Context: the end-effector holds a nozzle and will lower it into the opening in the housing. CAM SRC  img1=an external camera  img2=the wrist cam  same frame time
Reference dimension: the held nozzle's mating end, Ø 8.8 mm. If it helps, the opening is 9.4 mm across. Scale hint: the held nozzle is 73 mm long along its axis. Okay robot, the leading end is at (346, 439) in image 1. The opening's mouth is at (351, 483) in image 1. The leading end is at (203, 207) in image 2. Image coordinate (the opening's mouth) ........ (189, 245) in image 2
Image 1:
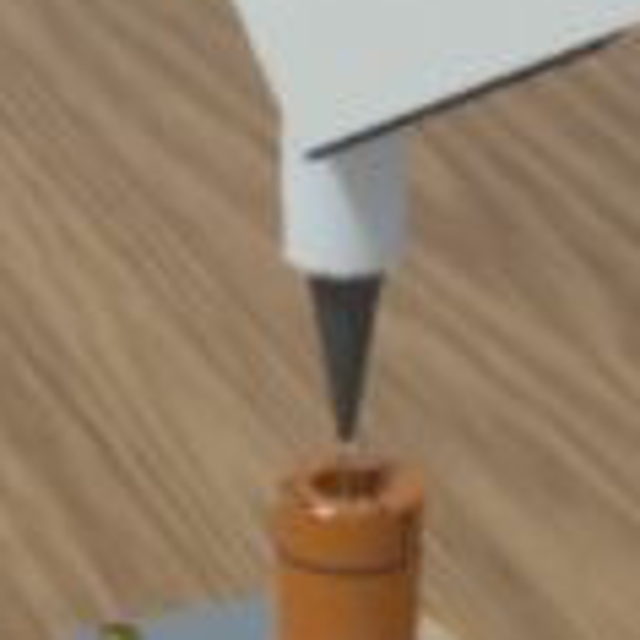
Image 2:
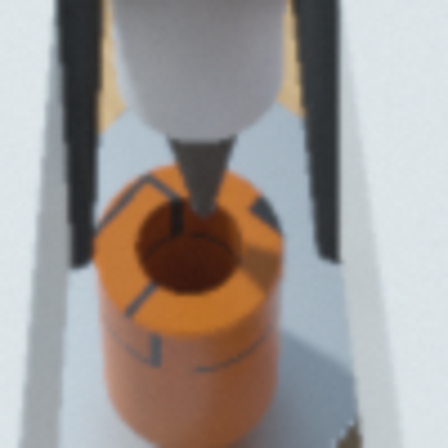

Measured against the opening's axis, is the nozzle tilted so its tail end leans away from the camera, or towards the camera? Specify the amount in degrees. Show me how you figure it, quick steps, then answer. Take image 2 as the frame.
Leading end at (203, 207)
30 mm back along its center line: (198, 8)
If it were straight, that would be at (203, 23)
The difference has a component of 14.9 px away from the camera
At about 11.31 px/mm, that's 14.9 / 11.31 = 1.3 mm
Its tail end leans asin(1.3 / 30) = 2° that way, so its leading end points towards the camera
Answer: 2° away

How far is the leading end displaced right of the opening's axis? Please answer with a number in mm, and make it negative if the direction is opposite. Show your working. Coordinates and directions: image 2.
Leading end at (203, 207), opening at (189, 245)
Gap along the axis ≈ 4.5 mm
Pushed straight in, it lands at (203, 231)
Its miss has a component of 14.5 px right
Scale that way ≈ 11.52 px/mm
Offset = 14.5 / 11.52 = 1.3 mm
Answer: 1.3

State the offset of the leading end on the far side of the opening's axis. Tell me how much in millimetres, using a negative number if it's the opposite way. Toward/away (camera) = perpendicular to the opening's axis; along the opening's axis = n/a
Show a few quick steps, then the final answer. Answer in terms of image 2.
Image 2: leading end at (203, 207), opening at (189, 245)
Image 1: leading end at (346, 439), opening at (351, 483)
Let g be the gap along the axis, d the offset away from image 2's camera, and s the offset to the right in image 2
s ≈ 1.3 mm
In image 2 it looks 3.2 mm out along the axis: 0.44 g + 0.9 d - 0.01 s = 3.2
In image 1 it looks 4.8 mm out along the axis: 0.92 g + 0.14 d + 0.35 s = 4.8
Solving: g = 4.5 mm, d = 1.4 mm
Answer: 1.4
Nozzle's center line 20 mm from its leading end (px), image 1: (345, 266)
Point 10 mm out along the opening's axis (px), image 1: (355, 398)
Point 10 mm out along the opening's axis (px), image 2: (188, 191)
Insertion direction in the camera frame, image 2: [0.01, 0.62, 0.78]
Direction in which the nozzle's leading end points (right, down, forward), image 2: [0.02, 0.66, 0.75]
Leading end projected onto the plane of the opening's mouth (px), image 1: (344, 477)

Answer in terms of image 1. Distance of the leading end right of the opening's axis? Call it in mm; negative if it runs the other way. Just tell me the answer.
-0.8

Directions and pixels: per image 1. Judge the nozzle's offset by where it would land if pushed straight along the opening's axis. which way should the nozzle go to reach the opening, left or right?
right
